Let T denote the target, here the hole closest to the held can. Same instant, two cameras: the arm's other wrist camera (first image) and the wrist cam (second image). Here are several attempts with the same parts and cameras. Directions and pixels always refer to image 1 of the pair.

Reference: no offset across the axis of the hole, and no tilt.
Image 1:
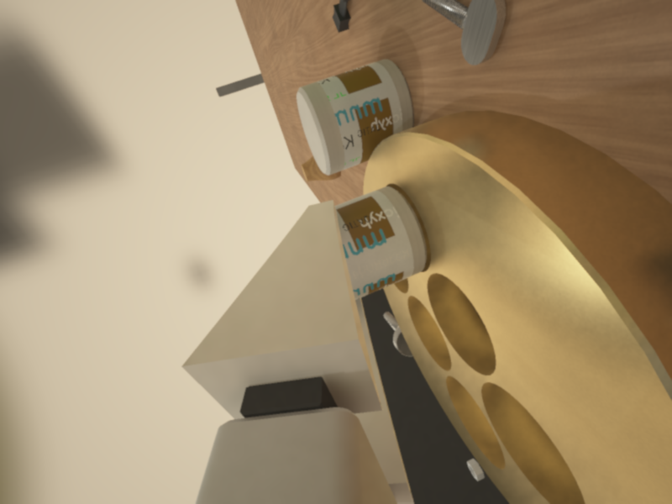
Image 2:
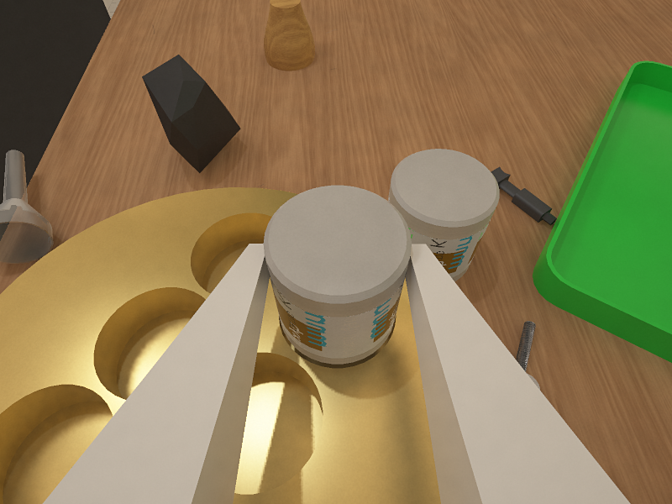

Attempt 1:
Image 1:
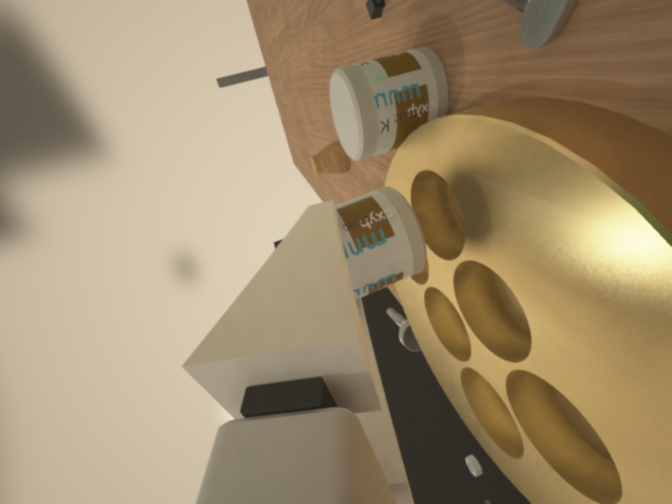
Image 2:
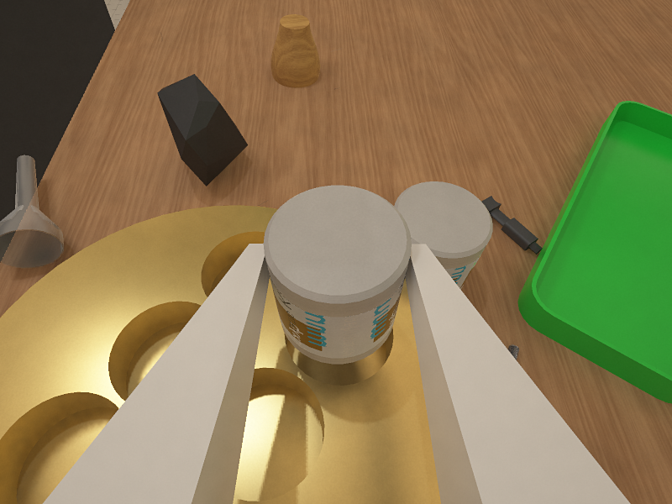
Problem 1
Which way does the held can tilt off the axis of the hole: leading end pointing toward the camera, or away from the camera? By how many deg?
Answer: Toward, 2 degrees
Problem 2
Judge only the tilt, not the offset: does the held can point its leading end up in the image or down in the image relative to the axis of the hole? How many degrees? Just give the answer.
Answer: Up, 3 degrees
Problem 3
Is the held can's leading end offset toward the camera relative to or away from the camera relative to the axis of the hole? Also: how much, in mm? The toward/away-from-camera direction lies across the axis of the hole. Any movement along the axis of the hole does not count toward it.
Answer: Away, 2.3 mm
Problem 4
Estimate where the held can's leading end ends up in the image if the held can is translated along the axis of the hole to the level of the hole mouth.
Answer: (433, 218)
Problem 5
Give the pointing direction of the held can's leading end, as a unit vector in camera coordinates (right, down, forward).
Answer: [0.92, -0.37, 0.10]

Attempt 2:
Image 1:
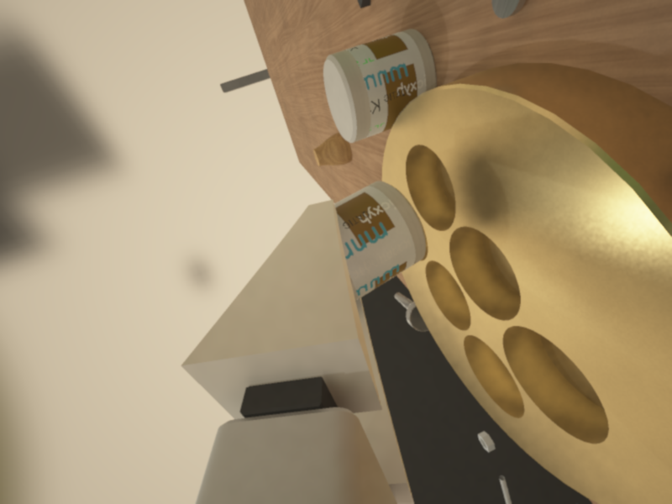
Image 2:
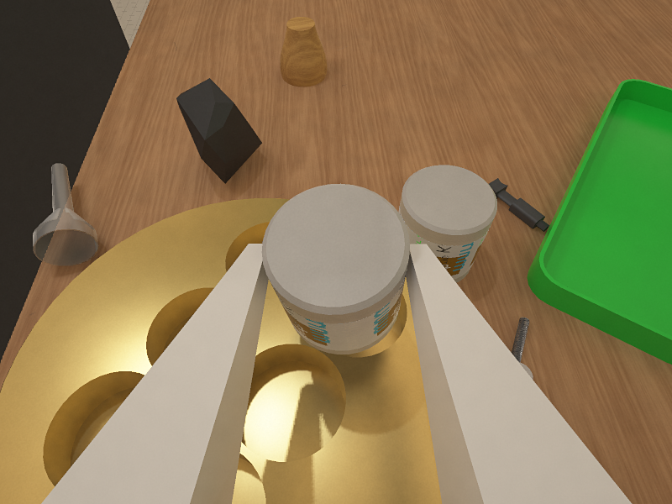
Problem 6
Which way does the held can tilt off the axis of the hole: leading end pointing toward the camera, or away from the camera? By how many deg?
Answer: Away, 5 degrees
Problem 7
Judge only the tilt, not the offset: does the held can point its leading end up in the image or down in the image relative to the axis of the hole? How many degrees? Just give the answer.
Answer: Up, 8 degrees
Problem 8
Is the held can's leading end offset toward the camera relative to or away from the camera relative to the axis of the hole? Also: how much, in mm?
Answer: Toward, 3.9 mm
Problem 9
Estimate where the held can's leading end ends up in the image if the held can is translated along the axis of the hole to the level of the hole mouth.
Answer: (436, 205)
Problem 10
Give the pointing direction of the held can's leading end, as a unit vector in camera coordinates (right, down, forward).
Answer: [0.85, -0.49, 0.18]

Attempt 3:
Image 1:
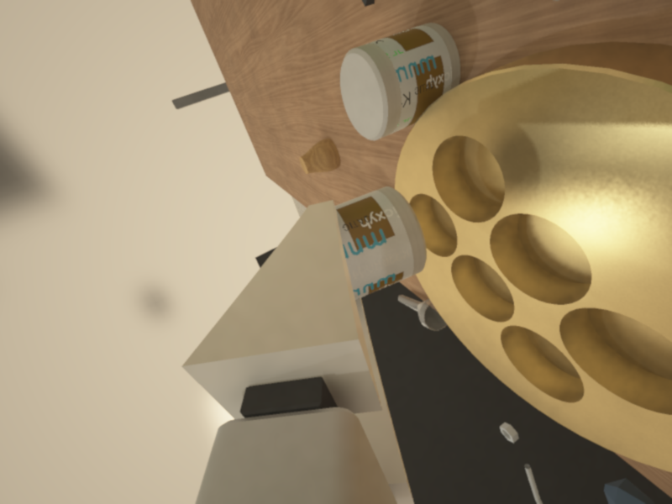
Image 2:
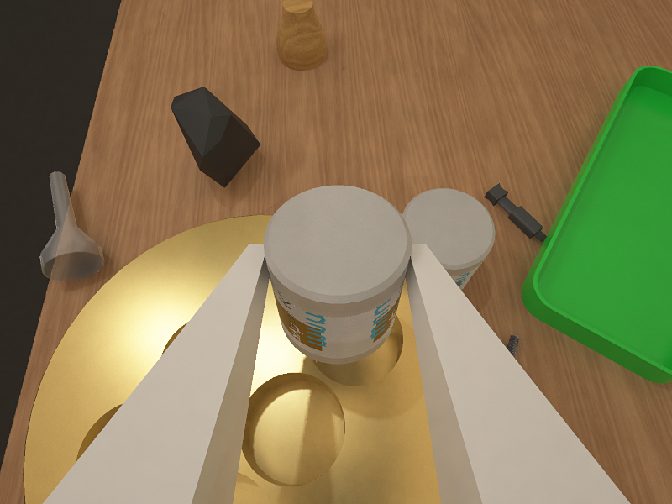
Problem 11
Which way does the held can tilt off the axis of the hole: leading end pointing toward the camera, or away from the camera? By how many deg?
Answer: Toward, 7 degrees
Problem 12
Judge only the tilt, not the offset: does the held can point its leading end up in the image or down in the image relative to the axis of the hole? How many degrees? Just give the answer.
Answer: Down, 6 degrees
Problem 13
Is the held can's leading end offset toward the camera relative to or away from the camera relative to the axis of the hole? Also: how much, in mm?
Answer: Away, 5.6 mm
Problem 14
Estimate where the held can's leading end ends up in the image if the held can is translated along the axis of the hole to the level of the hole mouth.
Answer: (464, 196)
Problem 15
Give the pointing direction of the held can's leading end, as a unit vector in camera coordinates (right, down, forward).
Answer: [0.92, -0.37, 0.10]

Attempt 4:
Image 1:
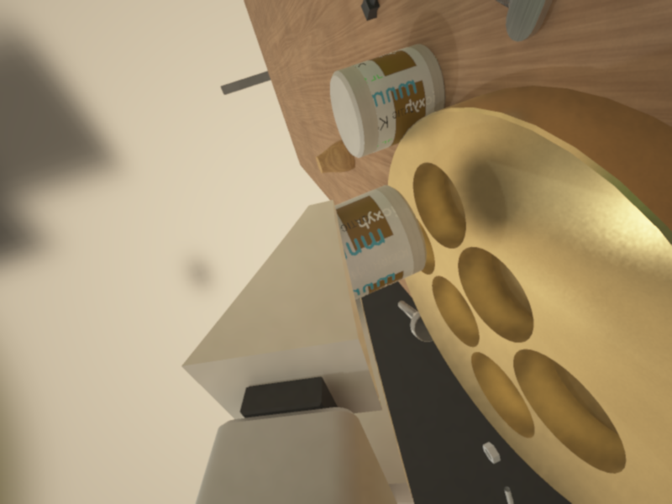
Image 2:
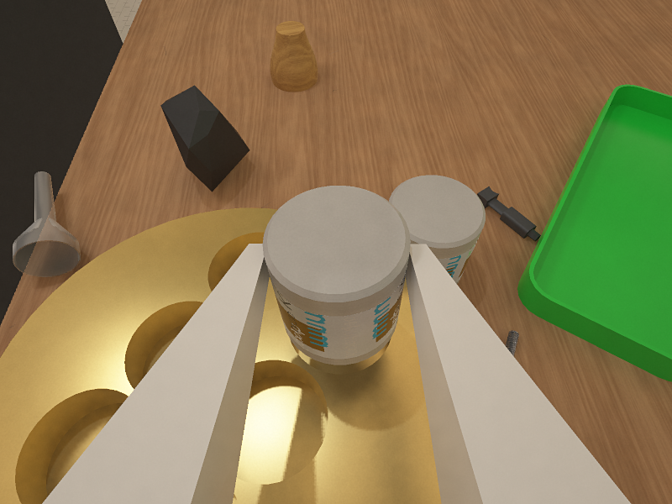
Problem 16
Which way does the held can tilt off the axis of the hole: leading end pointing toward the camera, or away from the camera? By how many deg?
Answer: Toward, 2 degrees
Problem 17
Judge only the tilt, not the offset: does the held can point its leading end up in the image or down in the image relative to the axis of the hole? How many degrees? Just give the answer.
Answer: Up, 1 degree
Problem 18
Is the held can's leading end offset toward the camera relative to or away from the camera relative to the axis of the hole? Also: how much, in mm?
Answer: Toward, 5.6 mm
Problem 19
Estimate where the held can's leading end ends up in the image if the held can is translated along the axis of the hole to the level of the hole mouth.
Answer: (443, 211)
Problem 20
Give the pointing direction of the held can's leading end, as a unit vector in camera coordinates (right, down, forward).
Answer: [0.92, -0.39, 0.07]

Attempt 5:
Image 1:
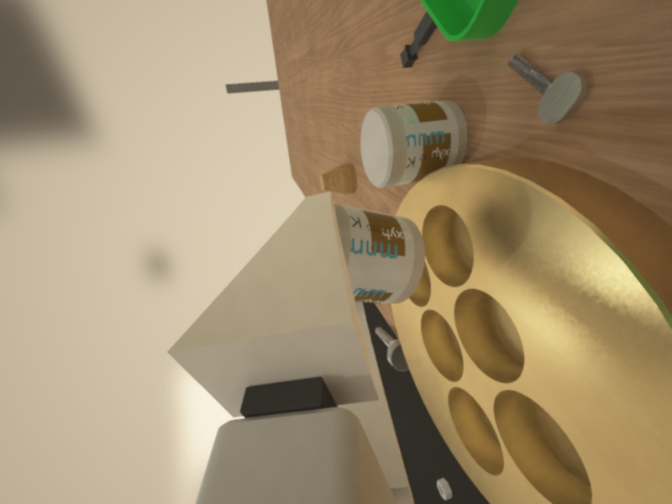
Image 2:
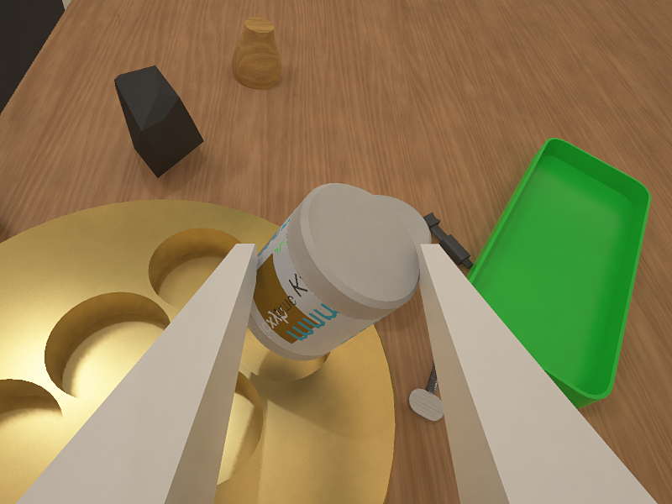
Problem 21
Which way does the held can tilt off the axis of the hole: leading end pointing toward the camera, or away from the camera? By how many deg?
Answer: Away, 13 degrees
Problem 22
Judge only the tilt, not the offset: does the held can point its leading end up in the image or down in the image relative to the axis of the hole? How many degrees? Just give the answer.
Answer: Down, 17 degrees
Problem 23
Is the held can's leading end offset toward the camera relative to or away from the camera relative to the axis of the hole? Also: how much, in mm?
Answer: Toward, 3.7 mm
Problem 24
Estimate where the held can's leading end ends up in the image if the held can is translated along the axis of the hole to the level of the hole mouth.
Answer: (448, 249)
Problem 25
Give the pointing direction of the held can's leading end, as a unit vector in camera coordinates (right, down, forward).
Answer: [0.91, 0.12, 0.39]
